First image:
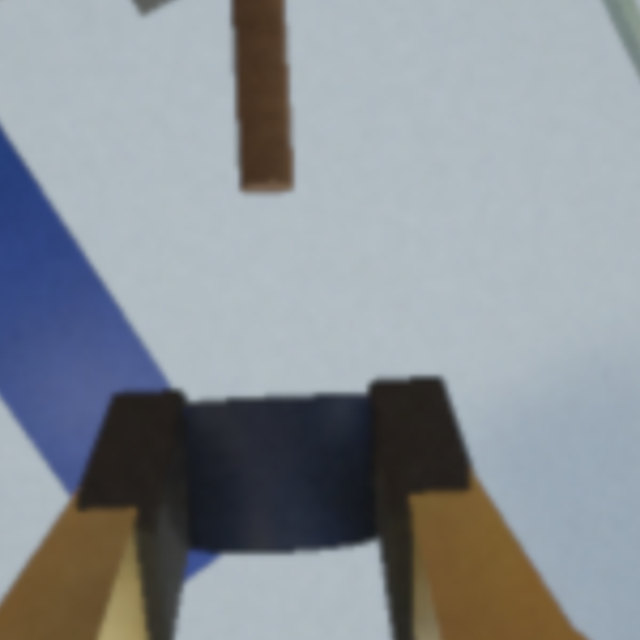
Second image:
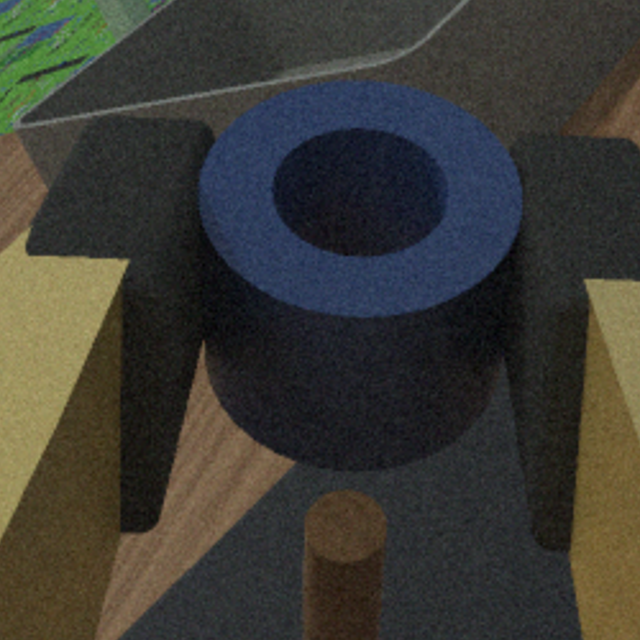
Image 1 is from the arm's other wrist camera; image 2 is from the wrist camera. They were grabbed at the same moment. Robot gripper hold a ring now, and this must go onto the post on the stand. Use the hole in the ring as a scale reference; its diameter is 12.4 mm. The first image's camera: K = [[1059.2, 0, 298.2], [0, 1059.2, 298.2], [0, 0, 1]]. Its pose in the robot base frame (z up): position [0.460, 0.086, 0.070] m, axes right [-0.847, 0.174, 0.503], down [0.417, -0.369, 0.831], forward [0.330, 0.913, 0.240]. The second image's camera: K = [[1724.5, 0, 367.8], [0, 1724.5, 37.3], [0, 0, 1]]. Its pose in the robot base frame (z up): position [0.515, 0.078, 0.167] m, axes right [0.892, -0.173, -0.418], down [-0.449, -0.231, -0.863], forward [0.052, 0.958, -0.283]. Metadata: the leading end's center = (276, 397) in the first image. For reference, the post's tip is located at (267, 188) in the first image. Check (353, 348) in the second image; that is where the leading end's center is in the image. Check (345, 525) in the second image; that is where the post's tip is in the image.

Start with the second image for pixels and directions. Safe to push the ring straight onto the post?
Yes. It's lined up and straight, so push it straight on.
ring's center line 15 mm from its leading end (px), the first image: (282, 521)
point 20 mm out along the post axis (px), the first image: (274, 345)
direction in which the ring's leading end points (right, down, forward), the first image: [-0.05, -0.99, 0.12]
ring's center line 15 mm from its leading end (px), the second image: (359, 214)
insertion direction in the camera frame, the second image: [-0.03, 0.75, 0.66]
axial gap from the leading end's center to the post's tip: 26 mm
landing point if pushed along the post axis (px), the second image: (344, 541)
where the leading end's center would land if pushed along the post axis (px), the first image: (266, 186)
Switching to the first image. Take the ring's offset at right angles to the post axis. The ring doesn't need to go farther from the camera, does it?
Yes, it does.
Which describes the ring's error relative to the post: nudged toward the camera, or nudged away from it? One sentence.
It's nudged toward the camera.
